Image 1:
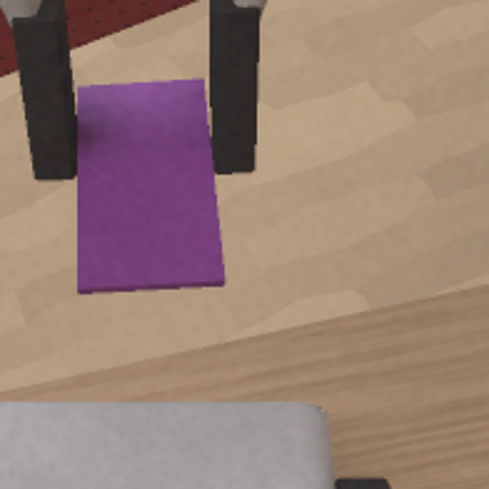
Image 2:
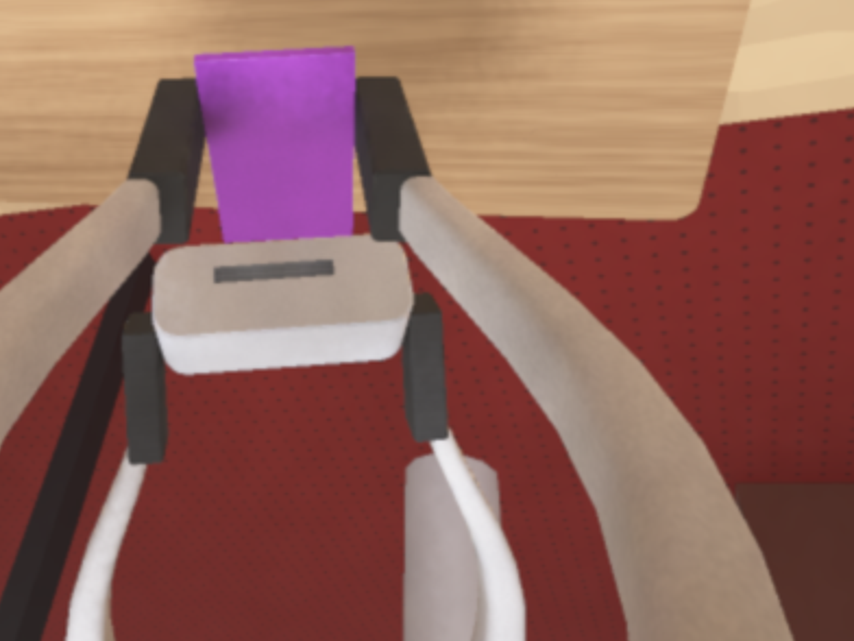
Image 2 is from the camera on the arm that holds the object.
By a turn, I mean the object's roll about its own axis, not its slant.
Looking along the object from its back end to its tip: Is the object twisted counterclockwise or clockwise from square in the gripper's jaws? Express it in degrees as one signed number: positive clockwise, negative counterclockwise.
-1.0

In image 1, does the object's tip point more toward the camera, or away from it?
Toward

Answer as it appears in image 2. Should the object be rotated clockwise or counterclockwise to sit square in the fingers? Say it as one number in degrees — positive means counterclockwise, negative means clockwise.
-1.0

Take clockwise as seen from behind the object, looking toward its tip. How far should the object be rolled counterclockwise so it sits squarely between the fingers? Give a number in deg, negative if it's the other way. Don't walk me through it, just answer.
-1.0
